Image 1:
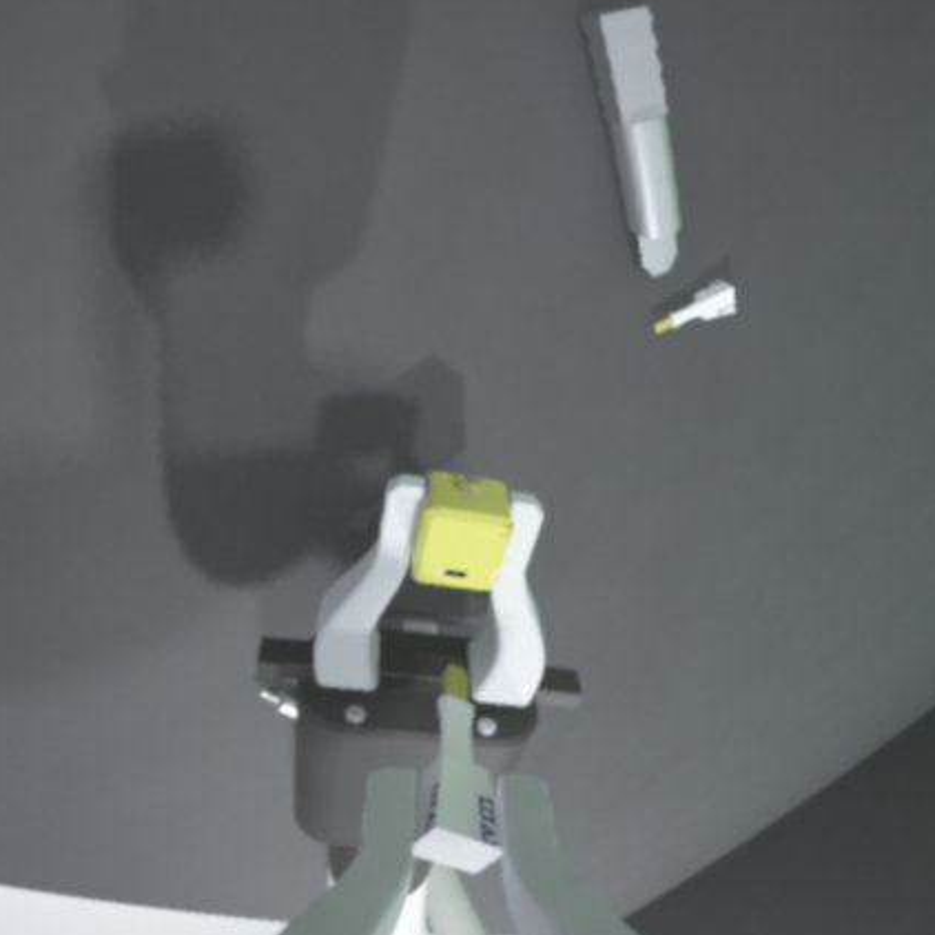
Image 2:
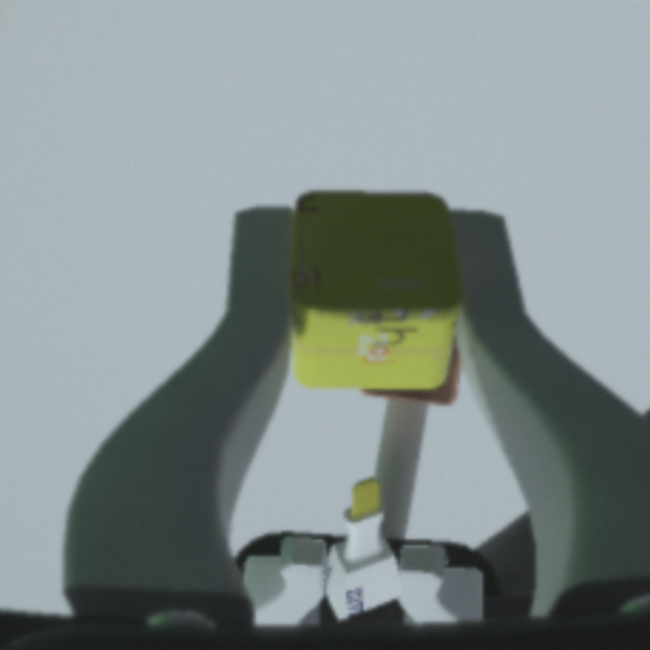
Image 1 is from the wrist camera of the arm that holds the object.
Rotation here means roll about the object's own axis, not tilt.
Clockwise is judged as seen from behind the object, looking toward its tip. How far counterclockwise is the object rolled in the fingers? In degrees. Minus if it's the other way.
-27
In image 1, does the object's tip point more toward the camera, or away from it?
Away
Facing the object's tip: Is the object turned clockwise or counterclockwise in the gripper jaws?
Counterclockwise
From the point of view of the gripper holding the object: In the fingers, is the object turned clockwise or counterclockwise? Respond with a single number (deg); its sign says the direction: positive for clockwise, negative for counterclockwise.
27
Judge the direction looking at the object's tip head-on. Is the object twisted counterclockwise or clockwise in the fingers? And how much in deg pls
Counterclockwise, 27°
